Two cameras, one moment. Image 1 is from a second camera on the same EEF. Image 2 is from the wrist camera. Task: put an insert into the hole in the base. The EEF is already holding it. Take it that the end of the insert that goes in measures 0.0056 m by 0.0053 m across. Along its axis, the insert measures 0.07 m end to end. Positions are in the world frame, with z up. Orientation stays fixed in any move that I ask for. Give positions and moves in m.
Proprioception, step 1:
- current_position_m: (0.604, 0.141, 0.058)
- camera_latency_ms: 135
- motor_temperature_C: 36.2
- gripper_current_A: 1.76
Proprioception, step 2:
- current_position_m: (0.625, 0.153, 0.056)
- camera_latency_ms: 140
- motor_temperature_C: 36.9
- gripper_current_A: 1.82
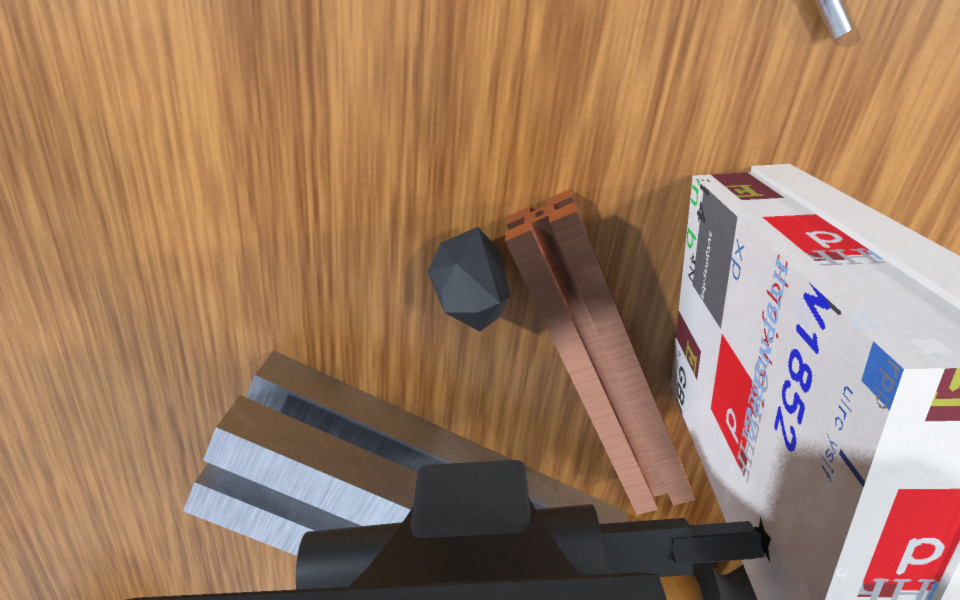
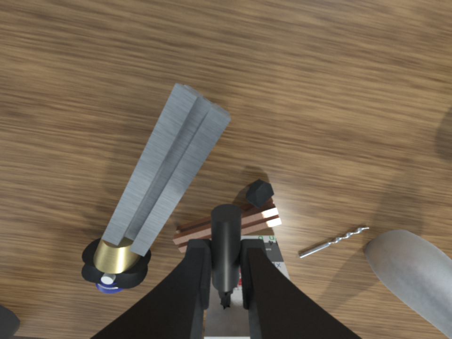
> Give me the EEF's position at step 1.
(0.604, 0.141, 0.058)
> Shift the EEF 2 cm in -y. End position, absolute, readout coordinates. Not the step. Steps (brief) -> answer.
Now at (0.625, 0.153, 0.056)
Move by (0.000, -0.020, 0.000)
x: 0.625 + 0.000 = 0.625
y: 0.153 - 0.020 = 0.133
z: 0.056 + 0.000 = 0.056
So: (0.625, 0.133, 0.056)
